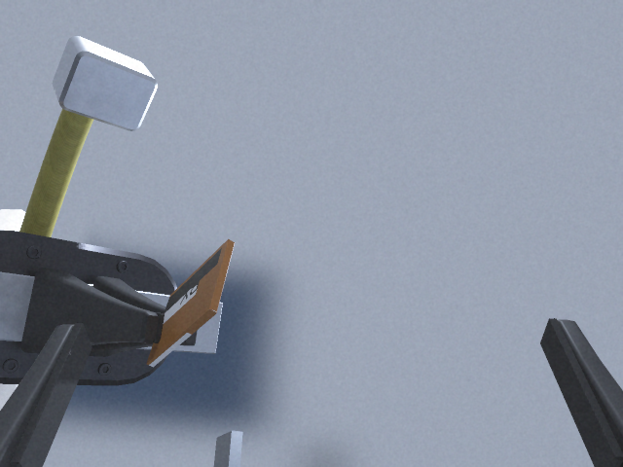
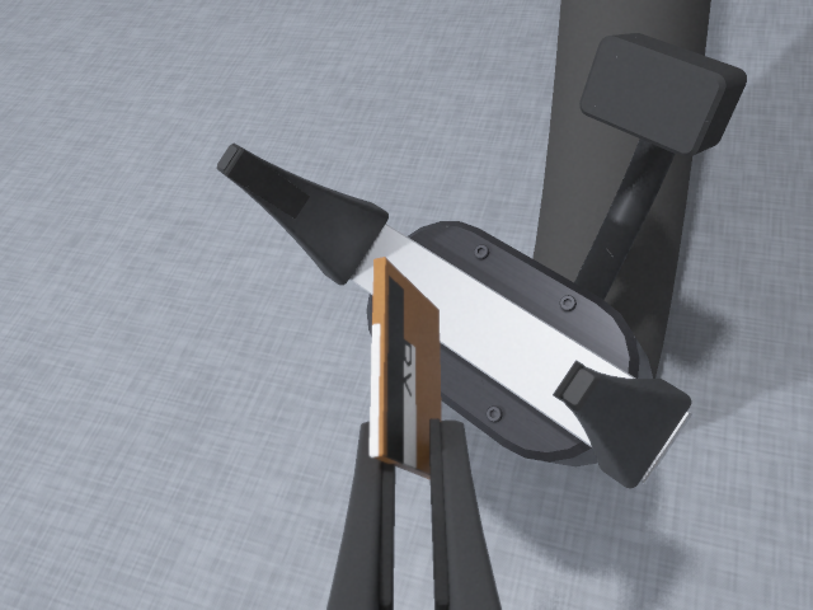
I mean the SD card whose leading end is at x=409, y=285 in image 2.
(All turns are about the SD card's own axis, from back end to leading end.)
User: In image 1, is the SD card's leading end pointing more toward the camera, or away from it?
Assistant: Toward

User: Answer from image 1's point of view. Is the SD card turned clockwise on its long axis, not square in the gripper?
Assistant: Yes

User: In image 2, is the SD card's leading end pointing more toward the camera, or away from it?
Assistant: Away

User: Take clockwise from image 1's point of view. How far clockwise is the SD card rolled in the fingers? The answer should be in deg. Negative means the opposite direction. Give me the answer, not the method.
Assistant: 23
